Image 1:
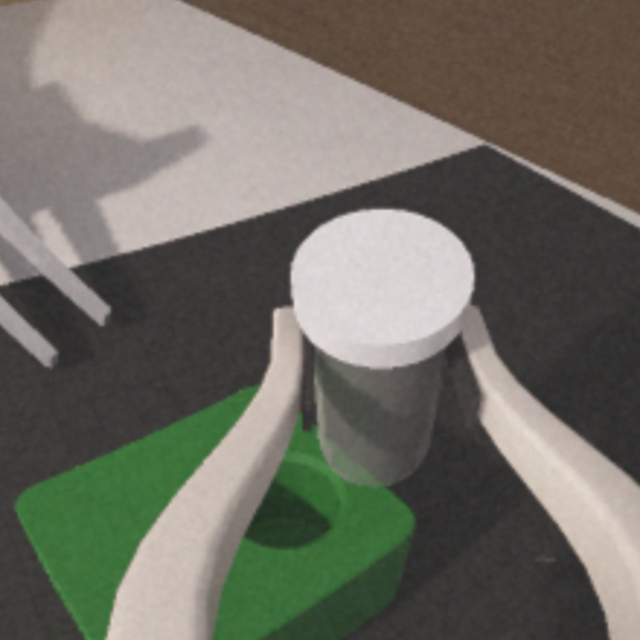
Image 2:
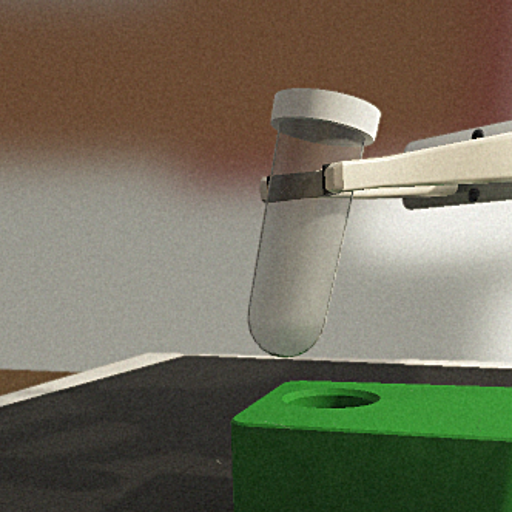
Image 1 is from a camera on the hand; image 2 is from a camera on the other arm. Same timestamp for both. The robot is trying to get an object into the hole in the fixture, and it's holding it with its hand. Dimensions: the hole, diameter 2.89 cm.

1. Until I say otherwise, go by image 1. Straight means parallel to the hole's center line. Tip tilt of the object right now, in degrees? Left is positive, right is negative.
-3°
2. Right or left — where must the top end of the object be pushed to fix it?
It must be pushed to the right.
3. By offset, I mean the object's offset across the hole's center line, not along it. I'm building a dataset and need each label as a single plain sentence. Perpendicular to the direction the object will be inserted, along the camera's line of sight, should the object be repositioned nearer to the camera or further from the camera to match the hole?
It should be repositioned nearer to the camera.
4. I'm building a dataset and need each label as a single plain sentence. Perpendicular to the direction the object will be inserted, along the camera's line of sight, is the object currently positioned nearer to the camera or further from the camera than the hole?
It is positioned further from the camera.
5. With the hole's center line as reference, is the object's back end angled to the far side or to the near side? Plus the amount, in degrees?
11° to the near side
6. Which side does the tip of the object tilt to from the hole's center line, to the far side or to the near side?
far side
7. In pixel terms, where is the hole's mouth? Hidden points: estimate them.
(285, 498)
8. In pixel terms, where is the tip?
(373, 457)
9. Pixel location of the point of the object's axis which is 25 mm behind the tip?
(376, 410)
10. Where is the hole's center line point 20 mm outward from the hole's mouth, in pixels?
(285, 454)
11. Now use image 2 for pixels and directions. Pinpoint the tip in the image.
(278, 356)
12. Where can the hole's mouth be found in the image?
(330, 397)
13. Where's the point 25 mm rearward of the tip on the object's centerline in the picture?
(293, 279)
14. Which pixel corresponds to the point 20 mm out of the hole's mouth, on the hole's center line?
(333, 334)
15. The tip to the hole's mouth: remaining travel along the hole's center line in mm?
11.6 mm
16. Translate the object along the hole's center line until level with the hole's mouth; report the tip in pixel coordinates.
(278, 389)
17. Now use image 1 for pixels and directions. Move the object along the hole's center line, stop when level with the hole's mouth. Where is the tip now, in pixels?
(369, 481)
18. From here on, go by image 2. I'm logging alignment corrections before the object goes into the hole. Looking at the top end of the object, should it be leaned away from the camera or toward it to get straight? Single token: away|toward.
toward
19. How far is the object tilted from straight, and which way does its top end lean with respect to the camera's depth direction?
3 degrees, top end away from the camera
